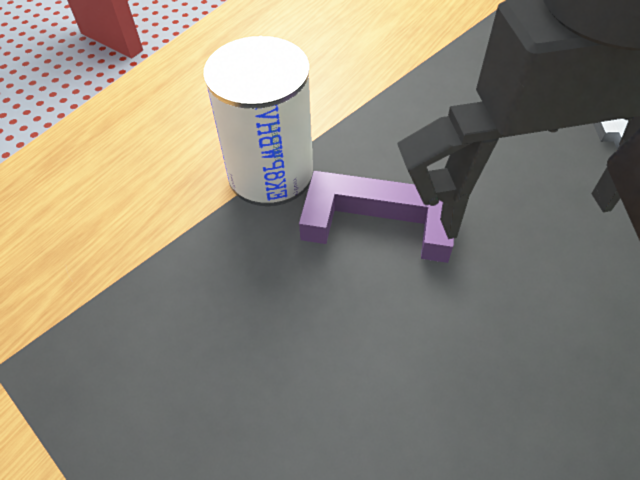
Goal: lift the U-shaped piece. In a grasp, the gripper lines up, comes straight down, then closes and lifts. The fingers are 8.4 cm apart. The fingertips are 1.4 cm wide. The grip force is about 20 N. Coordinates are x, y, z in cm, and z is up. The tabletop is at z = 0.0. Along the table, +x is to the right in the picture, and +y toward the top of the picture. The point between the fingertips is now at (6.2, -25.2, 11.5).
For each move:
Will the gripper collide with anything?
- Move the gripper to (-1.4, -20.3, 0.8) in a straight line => Yes.
